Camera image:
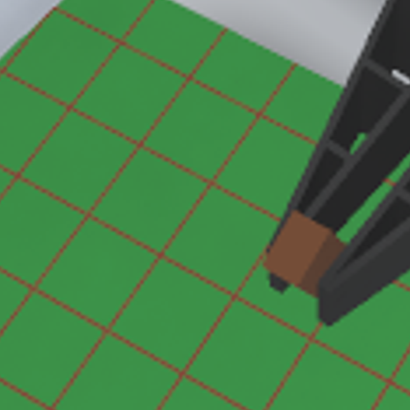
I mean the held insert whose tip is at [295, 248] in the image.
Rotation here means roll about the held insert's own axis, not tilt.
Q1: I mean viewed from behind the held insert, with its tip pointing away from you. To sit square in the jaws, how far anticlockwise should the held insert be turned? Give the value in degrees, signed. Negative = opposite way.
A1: 5

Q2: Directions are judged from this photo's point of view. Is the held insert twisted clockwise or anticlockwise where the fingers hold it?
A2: Anticlockwise

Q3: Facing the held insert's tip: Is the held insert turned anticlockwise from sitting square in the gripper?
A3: Yes
